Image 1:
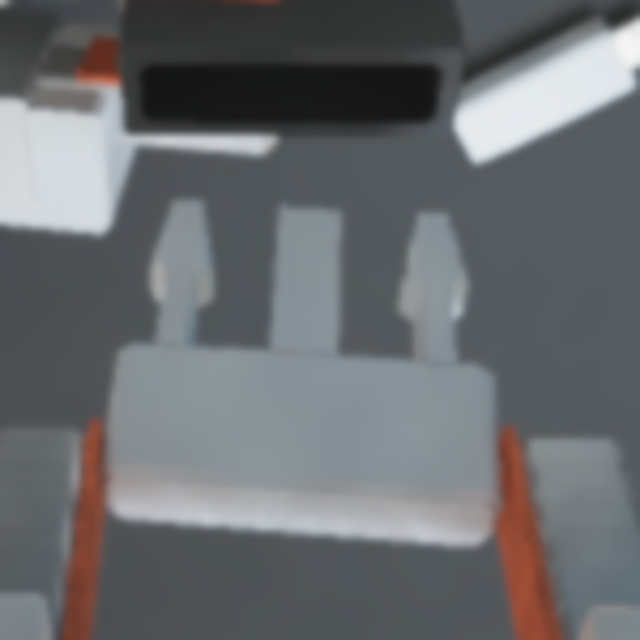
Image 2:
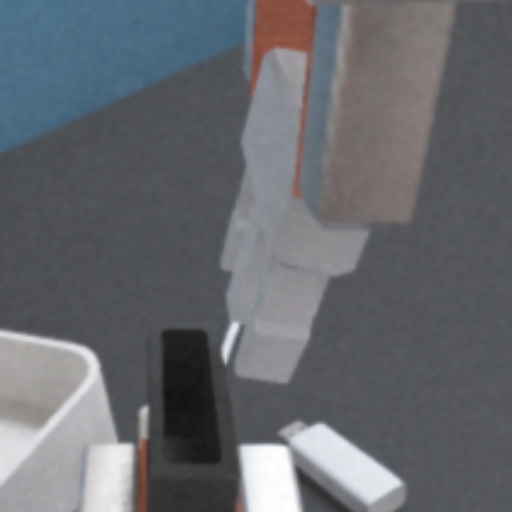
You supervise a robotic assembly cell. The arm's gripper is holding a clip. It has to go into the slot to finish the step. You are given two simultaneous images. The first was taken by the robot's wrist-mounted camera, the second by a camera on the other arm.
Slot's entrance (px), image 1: (289, 94)
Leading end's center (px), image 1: (308, 227)
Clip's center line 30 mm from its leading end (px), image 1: (298, 472)
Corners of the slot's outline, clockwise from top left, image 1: (138, 64), (444, 64), (436, 123), (141, 122)
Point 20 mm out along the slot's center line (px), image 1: (294, 209)
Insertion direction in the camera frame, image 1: [0.05, -0.66, 0.75]
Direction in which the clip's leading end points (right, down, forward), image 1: [0.11, -0.77, 0.62]
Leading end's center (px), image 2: (250, 314)
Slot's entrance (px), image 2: (188, 388)
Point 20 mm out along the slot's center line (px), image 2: (192, 277)
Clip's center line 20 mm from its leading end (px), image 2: (289, 195)
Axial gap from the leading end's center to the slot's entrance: 12.5 mm
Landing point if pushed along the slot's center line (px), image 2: (244, 380)
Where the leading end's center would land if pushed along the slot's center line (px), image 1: (304, 156)

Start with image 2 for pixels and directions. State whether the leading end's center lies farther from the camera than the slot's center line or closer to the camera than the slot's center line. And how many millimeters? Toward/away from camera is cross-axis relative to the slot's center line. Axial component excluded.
Farther, 3.2 mm

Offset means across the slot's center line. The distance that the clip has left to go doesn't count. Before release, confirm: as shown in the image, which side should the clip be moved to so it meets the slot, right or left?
Left

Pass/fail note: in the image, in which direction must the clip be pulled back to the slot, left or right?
Left

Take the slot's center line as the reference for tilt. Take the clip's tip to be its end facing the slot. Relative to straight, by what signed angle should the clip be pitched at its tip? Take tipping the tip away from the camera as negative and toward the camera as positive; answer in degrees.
+2.6°

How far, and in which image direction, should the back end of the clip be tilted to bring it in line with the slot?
10.3° to the left

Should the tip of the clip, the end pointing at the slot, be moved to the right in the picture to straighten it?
Yes

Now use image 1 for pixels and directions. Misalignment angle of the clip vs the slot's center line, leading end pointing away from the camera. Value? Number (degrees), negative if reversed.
-9.6
